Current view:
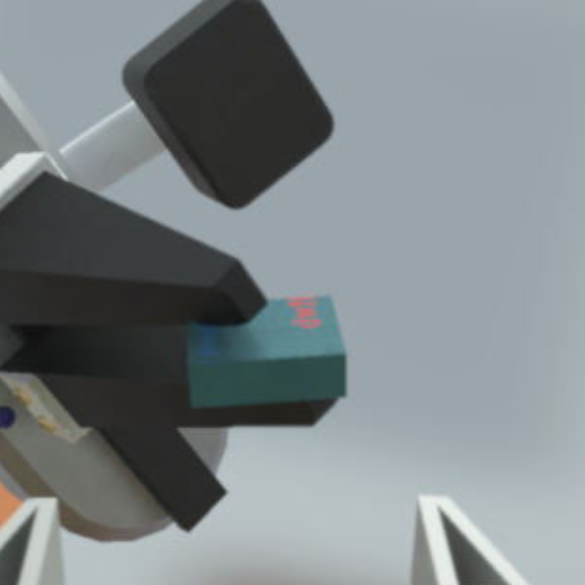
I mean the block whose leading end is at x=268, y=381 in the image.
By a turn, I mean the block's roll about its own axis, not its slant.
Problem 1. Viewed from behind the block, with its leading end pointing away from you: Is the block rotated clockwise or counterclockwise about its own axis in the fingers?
Counterclockwise

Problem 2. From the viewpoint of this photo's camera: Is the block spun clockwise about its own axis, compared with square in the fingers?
Yes

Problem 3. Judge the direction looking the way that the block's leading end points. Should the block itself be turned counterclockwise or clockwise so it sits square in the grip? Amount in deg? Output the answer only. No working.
Clockwise, 30°

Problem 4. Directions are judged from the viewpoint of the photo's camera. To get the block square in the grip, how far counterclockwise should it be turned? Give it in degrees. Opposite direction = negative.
30
